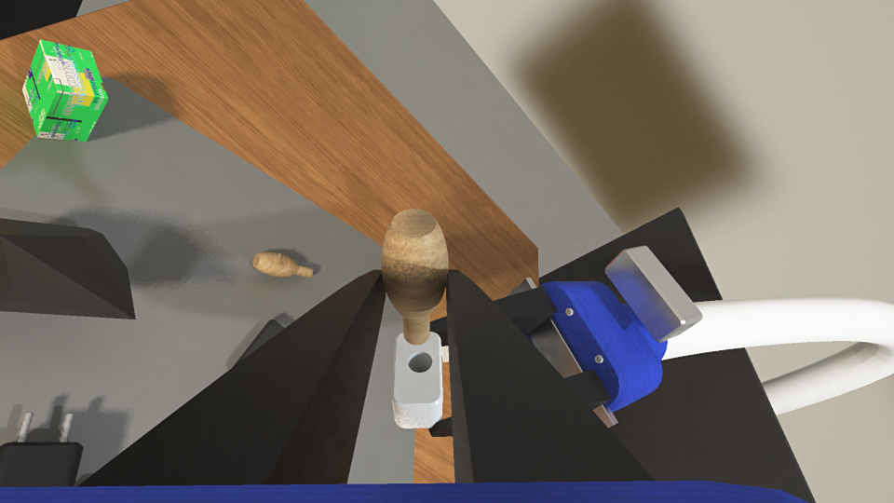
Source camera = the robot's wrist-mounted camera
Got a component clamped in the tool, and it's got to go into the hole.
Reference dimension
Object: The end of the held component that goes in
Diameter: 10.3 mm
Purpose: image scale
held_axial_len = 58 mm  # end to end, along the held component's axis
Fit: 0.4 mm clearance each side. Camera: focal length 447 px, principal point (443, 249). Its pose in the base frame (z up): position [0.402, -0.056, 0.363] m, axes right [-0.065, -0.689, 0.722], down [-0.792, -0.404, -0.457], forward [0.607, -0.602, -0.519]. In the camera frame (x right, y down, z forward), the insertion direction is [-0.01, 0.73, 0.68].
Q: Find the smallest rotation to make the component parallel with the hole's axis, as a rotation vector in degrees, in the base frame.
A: [-1, 1, 0]

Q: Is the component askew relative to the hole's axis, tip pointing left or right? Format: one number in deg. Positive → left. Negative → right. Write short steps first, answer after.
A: Tip at (416, 334)
50 mm back along its center line: (414, 242)
If it were straight, that would be at (412, 241)
The difference has a component of 2.0 px right
At about 3.11 px/mm, that's 2.0 / 3.11 = 0.6 mm
Its rear end leans asin(0.6 / 50) = 1° that way, so its tip points left
Answer: 1

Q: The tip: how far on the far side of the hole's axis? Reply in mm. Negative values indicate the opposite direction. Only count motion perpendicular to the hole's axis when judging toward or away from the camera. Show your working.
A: Tip at (416, 334), hole at (420, 361)
Gap along the axis ≈ 28.4 mm
Pushed straight in, it lands at (418, 373)
Its miss has a component of 11.6 px closer to the camera
Scale that way ≈ 1.96 px/mm
Offset = 11.6 / 1.96 = 5.9 mm
Answer: -5.9

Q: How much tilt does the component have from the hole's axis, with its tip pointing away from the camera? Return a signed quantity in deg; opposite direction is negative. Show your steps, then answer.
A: If it were straight, the component would be seen about 36° from end-on
It's seen about 36° from end-on
Its rear end leans 36 - 36 = 0°
Answer: 0

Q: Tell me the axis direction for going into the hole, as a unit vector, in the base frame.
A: [-0.17, -0.70, -0.70]

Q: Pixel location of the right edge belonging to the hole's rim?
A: (432, 361)

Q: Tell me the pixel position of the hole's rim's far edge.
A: (419, 351)

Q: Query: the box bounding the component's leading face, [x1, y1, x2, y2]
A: [404, 324, 428, 345]

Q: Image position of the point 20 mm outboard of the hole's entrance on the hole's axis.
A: (419, 335)
